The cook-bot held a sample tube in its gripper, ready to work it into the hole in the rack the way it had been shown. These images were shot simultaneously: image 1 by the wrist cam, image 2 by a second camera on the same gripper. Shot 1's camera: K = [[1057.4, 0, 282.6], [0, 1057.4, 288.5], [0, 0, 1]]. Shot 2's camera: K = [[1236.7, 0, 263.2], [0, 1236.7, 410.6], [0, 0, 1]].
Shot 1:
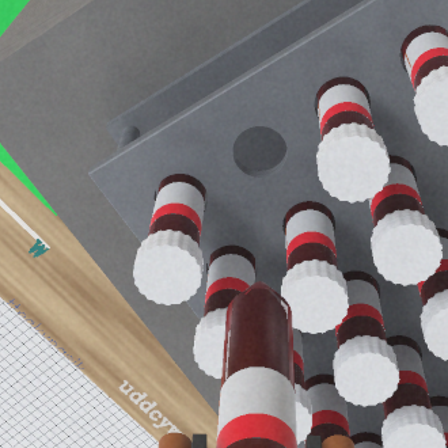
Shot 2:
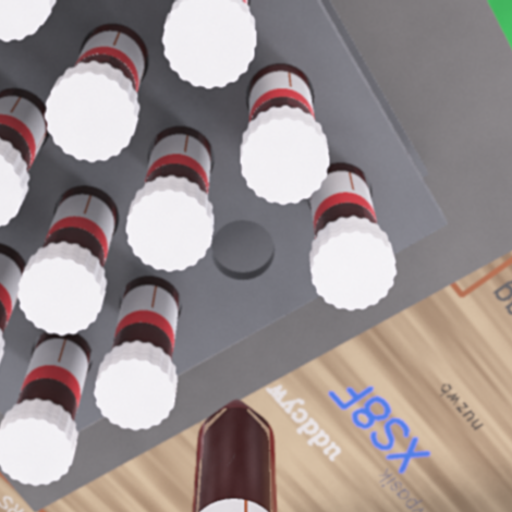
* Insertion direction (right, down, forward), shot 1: [-0.01, -0.49, 0.87]
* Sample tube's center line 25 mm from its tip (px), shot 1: (258, 354)
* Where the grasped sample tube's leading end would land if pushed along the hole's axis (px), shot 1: (262, 153)
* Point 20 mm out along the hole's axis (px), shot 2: (242, 286)
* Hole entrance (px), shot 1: (260, 152)
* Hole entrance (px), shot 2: (242, 250)
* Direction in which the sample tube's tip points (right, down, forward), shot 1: [-0.01, -0.49, 0.87]
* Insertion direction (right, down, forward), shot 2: [-0.01, -0.49, 0.87]
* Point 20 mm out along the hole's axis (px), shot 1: (259, 182)
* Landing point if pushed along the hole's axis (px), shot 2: (240, 249)
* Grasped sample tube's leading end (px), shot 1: (259, 288)
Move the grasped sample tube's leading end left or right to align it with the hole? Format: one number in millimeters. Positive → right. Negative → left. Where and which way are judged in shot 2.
1
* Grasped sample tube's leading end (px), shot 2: (236, 407)
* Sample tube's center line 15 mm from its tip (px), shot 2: (235, 452)
